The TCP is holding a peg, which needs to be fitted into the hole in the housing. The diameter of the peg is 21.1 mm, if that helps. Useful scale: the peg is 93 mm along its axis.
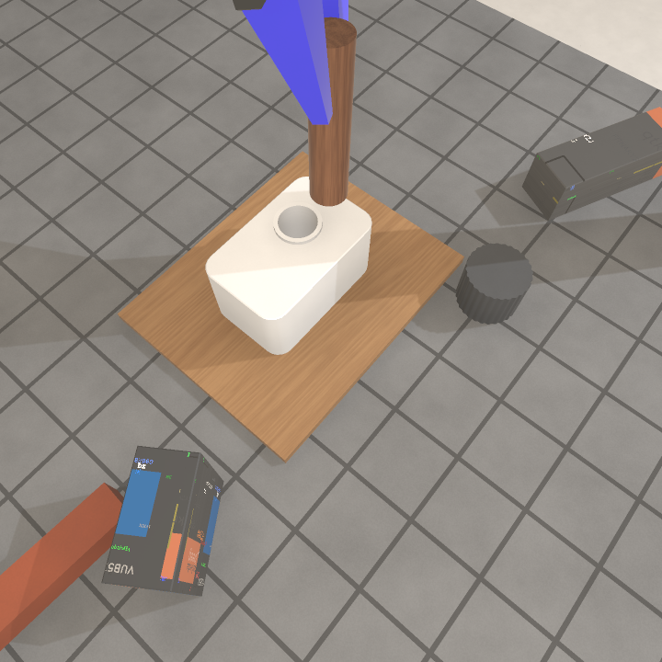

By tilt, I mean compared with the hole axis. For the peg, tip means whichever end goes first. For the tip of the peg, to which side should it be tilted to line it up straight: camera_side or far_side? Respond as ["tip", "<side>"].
["tip", "far_side"]
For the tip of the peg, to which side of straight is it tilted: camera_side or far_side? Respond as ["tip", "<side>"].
["tip", "camera_side"]
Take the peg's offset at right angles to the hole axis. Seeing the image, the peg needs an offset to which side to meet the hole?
The left
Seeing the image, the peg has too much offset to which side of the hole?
The right
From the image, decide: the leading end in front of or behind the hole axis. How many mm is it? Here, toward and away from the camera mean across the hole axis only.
7 mm behind
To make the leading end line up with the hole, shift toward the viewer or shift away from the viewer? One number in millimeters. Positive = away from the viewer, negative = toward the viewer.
-7
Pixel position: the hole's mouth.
x=297, y=221
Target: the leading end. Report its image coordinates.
x=328, y=191
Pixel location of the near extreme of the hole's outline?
x=298, y=238
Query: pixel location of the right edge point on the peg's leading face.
x=347, y=191
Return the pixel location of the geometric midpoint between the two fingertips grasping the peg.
x=331, y=100
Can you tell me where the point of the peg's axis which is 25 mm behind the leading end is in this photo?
x=329, y=157
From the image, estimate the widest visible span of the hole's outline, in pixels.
40
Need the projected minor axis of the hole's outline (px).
32
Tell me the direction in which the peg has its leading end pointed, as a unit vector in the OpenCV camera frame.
[-0.01, 0.51, 0.86]
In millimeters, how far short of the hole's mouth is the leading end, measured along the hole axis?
16 mm
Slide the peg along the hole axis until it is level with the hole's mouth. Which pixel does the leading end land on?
x=328, y=210
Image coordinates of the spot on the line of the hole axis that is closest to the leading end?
x=296, y=203
